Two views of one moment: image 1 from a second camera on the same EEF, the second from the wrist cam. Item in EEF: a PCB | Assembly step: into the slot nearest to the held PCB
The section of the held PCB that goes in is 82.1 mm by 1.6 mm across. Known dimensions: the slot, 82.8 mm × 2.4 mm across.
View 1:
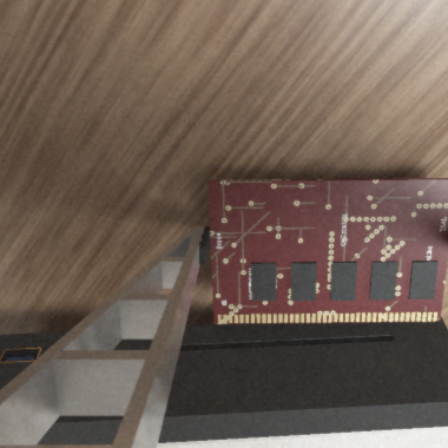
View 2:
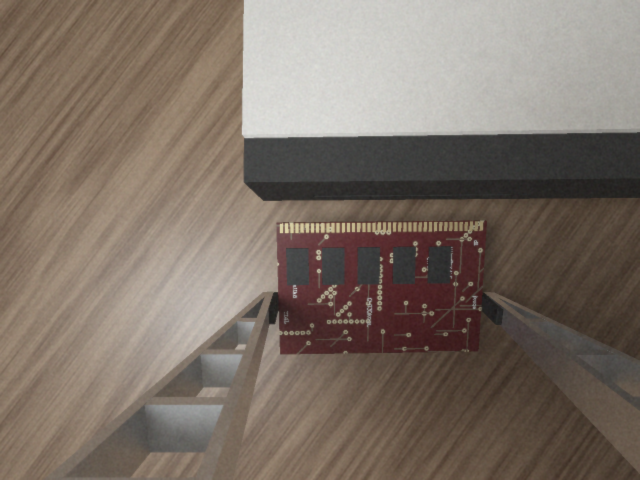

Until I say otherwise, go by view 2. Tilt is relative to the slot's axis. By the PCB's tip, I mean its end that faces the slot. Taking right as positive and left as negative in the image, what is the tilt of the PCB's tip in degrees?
2°
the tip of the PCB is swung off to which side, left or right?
right
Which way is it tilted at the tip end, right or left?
right
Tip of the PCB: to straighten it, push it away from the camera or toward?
Away
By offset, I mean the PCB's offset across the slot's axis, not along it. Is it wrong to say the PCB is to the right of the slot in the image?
Yes
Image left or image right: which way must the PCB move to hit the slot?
Image right
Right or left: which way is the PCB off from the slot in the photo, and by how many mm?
Left, 15 mm
